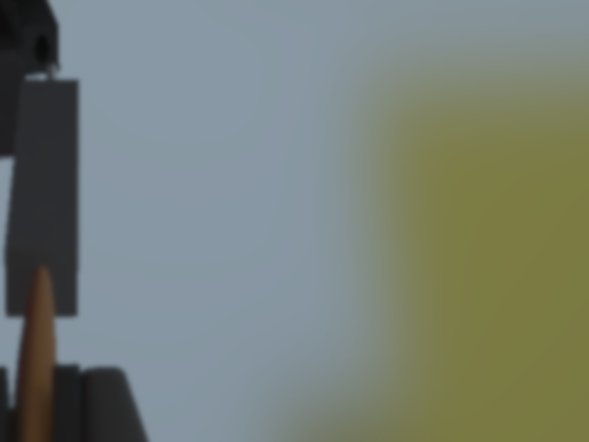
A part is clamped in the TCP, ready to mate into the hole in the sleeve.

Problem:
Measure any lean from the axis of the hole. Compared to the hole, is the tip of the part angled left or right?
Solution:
Right.
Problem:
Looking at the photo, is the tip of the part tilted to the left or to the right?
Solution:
To the right.
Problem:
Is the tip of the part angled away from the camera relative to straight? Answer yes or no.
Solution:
yes
